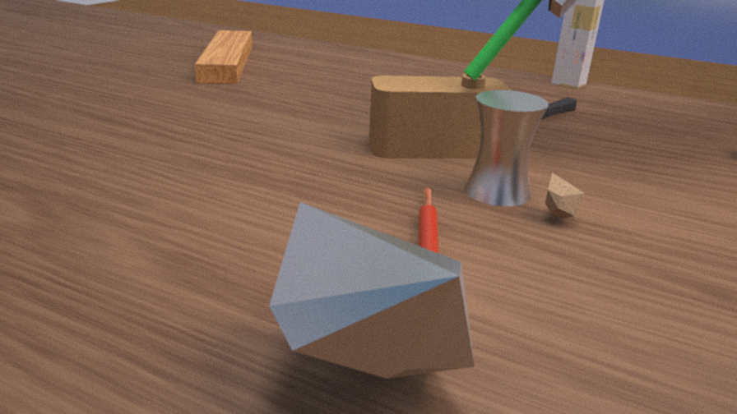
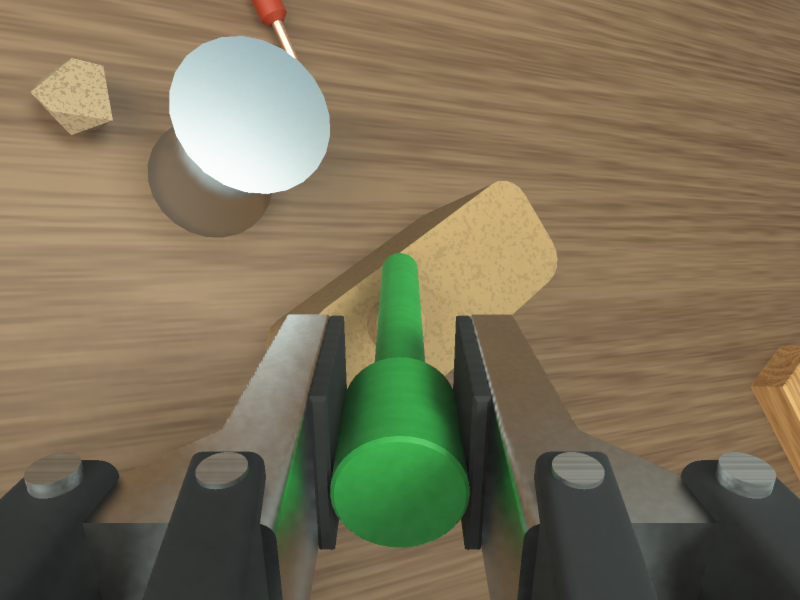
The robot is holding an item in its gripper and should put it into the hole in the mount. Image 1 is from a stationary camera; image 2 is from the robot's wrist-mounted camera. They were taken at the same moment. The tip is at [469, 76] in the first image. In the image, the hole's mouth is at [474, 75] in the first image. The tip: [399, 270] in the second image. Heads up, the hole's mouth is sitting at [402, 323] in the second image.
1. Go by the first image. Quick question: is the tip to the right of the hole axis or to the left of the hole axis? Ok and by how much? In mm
2.7 mm left
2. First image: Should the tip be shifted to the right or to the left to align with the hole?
Right
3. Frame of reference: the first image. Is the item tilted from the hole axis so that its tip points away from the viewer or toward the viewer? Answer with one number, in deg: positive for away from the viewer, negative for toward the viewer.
-21
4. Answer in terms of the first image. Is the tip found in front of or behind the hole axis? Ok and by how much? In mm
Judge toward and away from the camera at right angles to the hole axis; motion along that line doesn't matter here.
13.3 mm in front
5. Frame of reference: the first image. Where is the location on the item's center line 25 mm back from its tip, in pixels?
[497, 41]
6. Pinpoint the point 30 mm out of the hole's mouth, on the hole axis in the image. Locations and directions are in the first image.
[480, 25]
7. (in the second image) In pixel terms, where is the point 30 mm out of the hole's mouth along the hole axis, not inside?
[468, 315]
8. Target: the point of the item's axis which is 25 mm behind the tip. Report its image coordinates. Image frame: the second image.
[399, 309]
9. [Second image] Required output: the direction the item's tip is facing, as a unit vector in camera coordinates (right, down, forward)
[0.00, -0.38, 0.92]
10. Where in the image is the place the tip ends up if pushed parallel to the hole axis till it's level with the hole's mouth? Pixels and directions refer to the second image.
[394, 271]
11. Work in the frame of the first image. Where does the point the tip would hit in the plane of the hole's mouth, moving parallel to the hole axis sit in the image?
[468, 81]
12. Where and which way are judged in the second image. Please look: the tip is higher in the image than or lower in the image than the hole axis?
Higher
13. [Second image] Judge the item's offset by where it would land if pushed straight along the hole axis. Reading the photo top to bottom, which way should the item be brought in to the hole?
Toward the bottom
